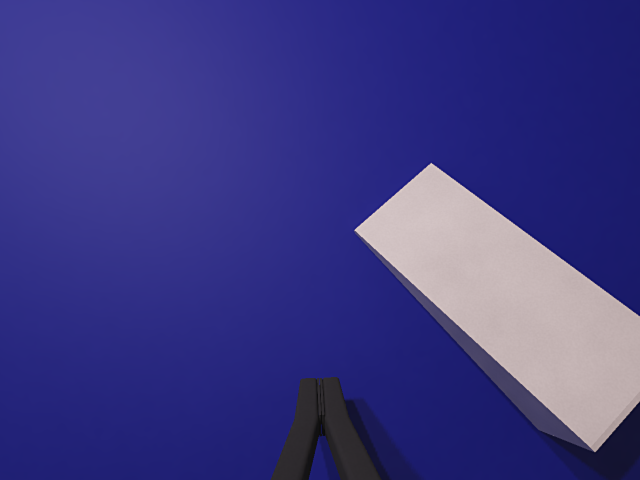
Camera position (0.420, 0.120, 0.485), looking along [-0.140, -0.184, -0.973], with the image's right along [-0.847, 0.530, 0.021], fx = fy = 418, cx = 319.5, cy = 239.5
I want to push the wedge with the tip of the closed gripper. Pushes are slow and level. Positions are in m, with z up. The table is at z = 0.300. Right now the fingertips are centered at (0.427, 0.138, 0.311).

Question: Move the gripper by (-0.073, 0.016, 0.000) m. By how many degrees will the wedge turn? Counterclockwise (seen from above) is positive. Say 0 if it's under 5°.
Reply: 0
